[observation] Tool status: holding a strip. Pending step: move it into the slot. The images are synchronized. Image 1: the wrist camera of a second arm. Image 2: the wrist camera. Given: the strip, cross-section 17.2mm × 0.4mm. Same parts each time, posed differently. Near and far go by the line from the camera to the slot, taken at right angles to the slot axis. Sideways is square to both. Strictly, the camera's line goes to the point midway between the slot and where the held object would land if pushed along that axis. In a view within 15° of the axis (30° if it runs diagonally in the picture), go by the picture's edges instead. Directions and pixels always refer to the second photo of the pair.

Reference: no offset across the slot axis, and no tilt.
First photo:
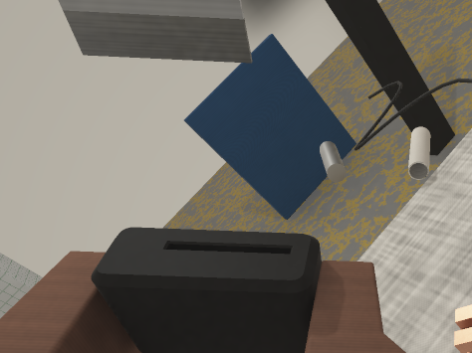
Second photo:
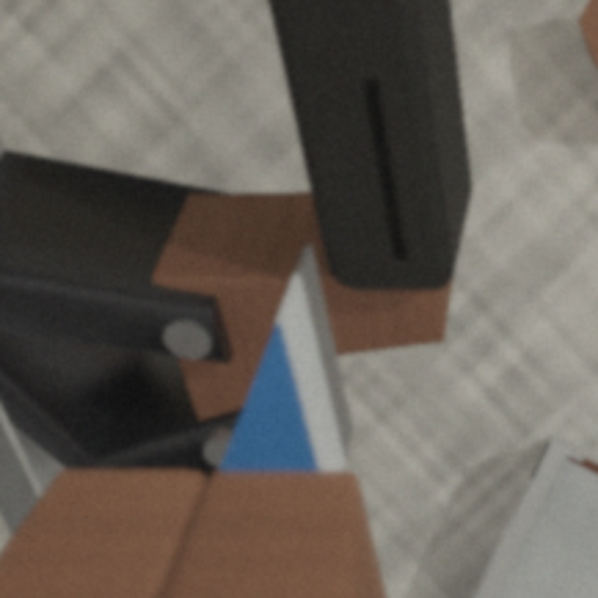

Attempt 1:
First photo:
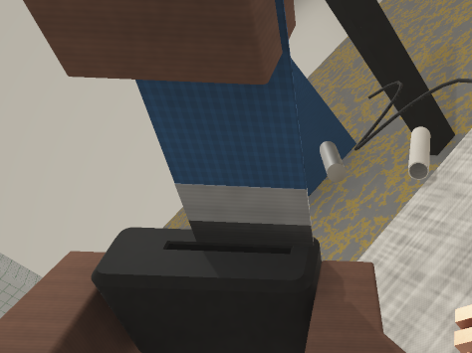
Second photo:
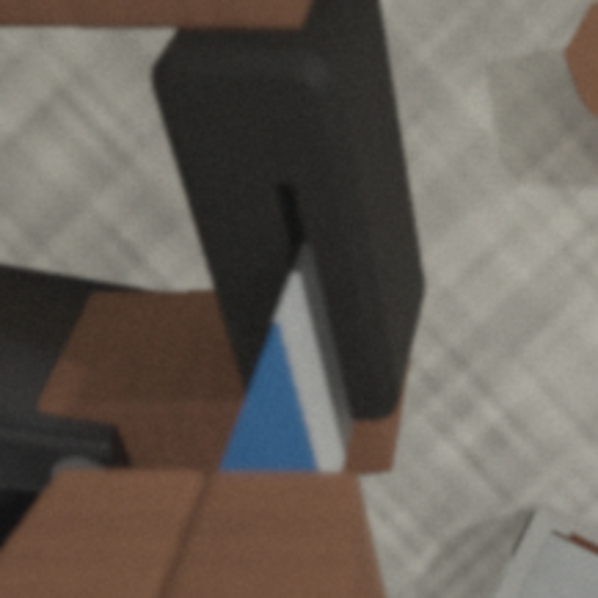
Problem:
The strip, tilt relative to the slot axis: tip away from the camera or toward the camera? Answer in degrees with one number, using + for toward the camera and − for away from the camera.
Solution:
0.2
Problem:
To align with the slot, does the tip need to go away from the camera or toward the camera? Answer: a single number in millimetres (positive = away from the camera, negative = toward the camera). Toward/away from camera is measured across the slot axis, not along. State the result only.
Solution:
-3.0
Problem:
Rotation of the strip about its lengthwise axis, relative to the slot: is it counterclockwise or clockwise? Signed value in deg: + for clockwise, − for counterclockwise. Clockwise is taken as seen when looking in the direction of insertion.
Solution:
0.0
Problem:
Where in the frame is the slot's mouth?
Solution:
(309, 297)

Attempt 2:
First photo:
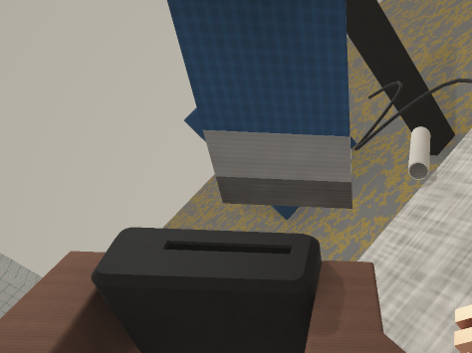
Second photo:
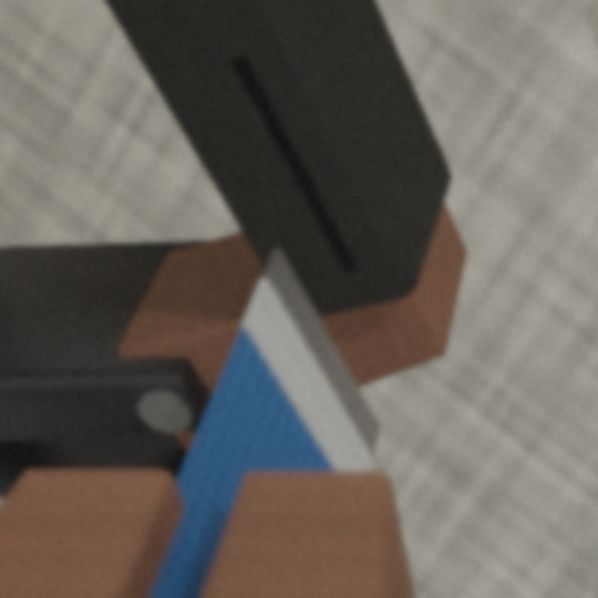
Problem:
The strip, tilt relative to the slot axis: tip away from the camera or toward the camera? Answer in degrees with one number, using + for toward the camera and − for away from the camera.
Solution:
-1.9
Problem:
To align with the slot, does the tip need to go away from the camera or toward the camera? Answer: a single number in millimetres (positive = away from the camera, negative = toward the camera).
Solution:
-6.9
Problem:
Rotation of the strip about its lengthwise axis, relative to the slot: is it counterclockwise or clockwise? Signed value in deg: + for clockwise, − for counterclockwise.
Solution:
0.3
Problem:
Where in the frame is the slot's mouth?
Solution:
(297, 175)

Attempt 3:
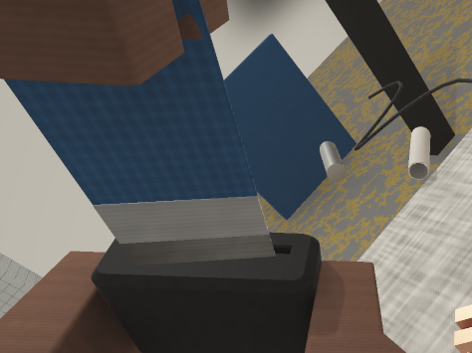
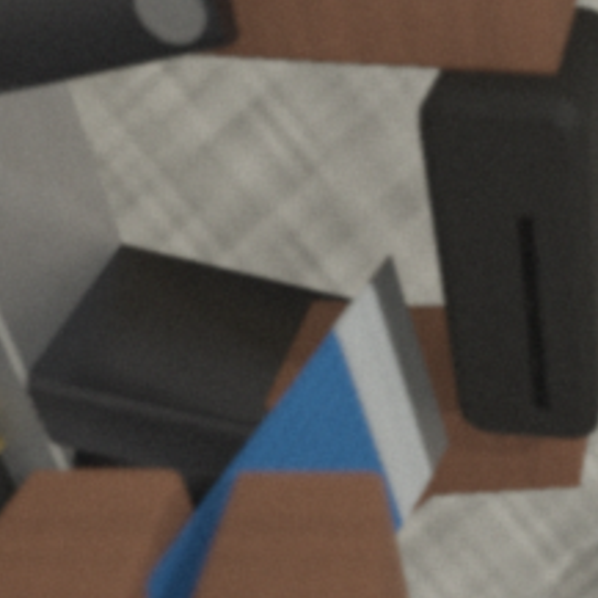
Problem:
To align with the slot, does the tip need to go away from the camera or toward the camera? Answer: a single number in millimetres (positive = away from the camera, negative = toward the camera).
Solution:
-3.4
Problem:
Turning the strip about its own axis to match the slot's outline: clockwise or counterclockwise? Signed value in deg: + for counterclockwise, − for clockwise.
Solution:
-7.3
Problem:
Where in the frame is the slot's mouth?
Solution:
(532, 321)

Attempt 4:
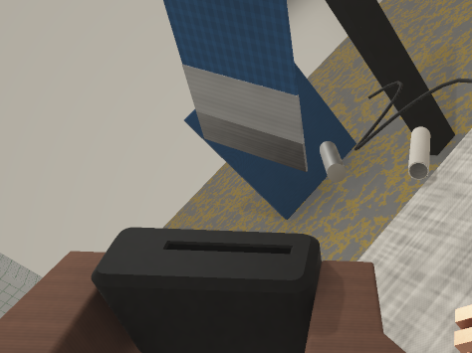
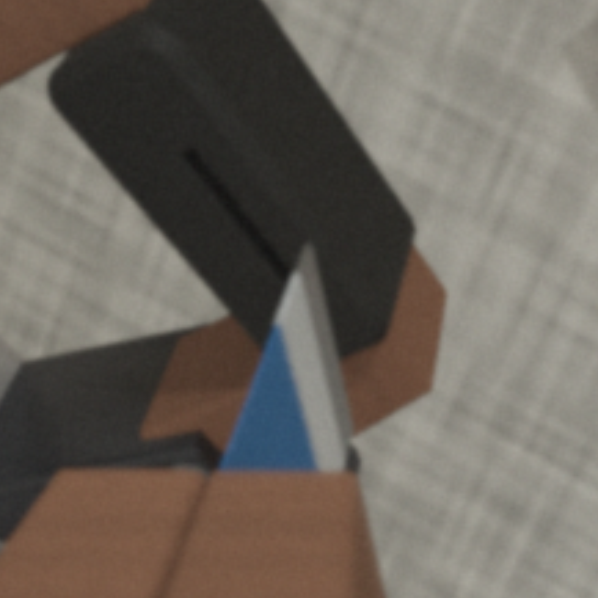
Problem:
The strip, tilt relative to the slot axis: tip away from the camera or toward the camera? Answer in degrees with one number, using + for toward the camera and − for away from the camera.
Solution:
0.0
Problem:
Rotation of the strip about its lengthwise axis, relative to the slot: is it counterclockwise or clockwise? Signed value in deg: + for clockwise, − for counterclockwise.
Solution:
25.5
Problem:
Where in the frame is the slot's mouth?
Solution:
(260, 246)

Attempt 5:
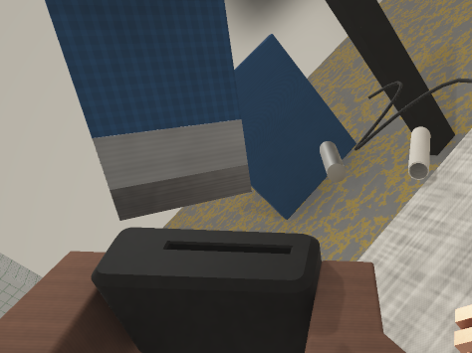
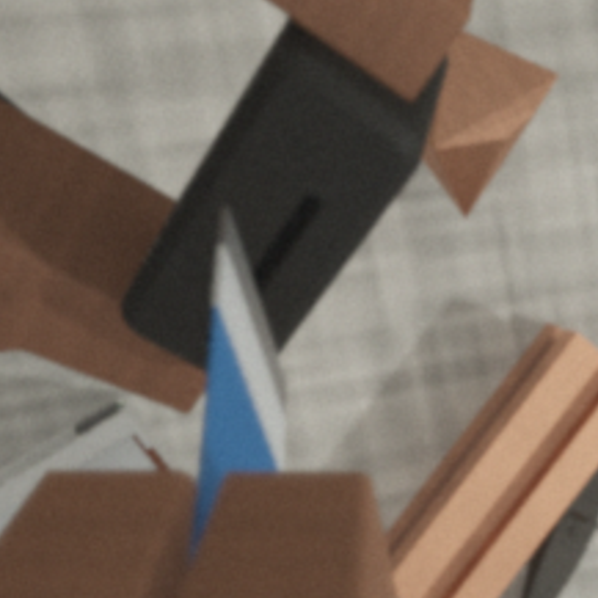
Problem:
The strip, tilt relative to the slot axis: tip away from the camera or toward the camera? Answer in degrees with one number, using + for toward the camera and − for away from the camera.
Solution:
2.9
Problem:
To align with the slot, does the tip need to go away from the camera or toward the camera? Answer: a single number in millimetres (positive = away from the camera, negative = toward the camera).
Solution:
3.3
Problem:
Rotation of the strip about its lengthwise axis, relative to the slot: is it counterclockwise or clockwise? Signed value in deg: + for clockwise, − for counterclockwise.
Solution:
-39.5
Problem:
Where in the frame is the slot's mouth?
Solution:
(259, 276)
